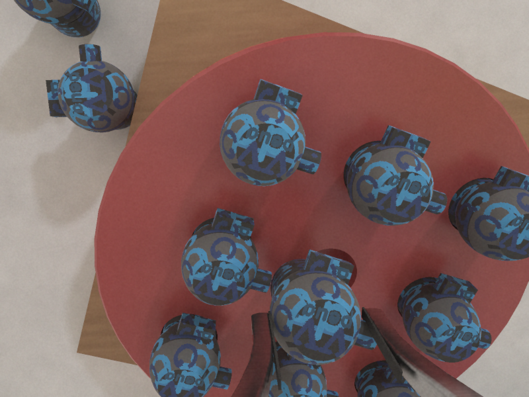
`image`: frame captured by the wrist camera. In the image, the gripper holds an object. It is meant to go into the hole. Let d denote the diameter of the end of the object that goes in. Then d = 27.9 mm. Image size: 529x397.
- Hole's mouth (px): x=328, y=274
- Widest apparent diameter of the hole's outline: 59 px
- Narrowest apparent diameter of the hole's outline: 49 px
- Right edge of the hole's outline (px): x=356, y=265
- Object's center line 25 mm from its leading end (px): x=307, y=303
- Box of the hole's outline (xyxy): [299, 248, 356, 299]
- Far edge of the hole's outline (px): x=335, y=297
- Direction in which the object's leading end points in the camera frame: [-0.06, -0.03, 1.00]
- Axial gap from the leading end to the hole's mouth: 11.0 mm
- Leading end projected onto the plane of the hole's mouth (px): x=295, y=275
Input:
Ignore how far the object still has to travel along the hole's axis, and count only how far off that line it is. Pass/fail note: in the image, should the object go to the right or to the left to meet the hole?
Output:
To the right
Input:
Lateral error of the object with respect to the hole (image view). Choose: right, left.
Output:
Left
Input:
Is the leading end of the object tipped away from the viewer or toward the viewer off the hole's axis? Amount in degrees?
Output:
18.2 deg away
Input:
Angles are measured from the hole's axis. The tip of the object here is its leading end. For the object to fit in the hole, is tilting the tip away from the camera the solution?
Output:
No
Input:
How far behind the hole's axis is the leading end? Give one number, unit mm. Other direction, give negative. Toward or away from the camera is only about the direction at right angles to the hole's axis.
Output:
-5.7
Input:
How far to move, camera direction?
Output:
5.7 mm away from the camera.
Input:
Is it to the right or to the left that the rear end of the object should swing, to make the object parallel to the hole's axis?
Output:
Left
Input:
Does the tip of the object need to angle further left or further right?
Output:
Further right
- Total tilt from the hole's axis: 19.0 deg
